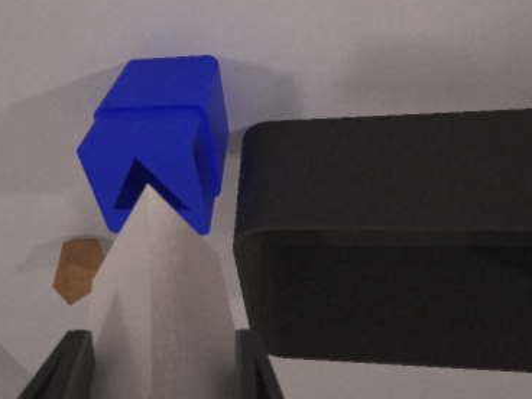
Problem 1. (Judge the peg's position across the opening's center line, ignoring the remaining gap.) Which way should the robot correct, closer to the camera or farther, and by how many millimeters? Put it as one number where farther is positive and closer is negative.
+32.5 mm

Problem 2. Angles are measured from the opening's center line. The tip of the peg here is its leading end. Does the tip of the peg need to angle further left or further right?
Further right

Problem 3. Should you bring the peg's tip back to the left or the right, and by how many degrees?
The right, 15°

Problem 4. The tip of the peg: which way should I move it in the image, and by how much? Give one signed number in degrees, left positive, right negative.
-15°

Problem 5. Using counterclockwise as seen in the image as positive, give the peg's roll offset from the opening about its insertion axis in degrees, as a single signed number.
-7

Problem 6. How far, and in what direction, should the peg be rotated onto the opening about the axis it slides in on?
7 degrees counterclockwise

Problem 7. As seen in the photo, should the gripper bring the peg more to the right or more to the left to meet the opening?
It should bring it more to the left.

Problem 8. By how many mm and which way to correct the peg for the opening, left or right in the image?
6.6 mm left

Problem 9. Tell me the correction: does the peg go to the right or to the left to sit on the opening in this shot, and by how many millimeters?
To the left, 6.6 millimeters

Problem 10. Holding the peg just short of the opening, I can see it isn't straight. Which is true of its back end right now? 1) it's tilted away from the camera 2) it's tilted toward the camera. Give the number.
2

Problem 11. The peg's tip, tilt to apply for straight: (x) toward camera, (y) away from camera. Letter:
x

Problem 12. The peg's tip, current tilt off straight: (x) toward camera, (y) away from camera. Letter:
y
